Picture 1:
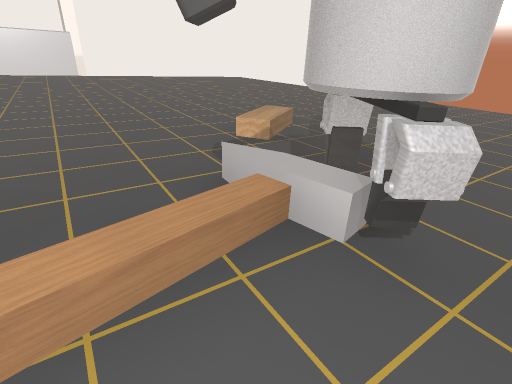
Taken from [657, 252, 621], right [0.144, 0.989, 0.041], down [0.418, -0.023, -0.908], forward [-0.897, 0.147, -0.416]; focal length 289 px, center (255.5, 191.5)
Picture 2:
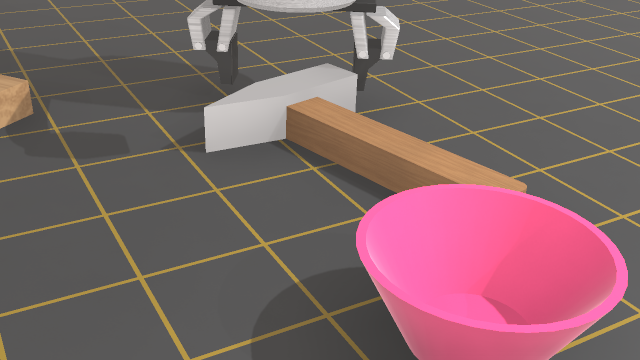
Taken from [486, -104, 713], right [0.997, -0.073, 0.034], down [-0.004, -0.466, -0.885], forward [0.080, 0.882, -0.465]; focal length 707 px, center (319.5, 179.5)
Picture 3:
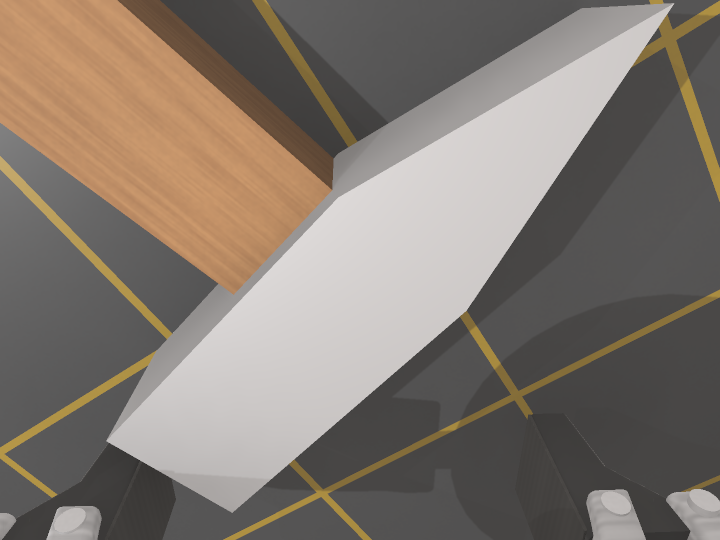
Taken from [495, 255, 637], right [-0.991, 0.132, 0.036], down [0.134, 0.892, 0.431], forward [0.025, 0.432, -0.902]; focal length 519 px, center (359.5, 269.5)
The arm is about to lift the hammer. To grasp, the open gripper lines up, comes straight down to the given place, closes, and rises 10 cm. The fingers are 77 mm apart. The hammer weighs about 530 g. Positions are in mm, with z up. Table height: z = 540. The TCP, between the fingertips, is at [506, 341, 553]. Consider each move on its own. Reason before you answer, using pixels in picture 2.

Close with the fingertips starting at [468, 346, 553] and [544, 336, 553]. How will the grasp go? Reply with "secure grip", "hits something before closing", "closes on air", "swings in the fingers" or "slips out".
Open fingertips: [235, 78] and [351, 84]
Their height above the table: 13 mm
Way in: clear.
The fingers overlap it by 14 mm from their tips.
They meet a corner or a slope.
That's too steep for friction to hold.
Answer: slips out

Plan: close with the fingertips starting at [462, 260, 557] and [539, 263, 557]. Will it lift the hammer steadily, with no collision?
Open fingertips: [219, 124] and [357, 122]
Their height above the table: 17 mm
Way in: a finger hits the hammer at [219, 101].
Answer: No

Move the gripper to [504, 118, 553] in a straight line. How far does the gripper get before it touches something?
Path of the gripper's tip: [293, 81] to [310, 281]
Height above the table: 13 mm to 13 mm
After 7 mm, a finger hits the hammer at [355, 73].
Answer: About 7 mm
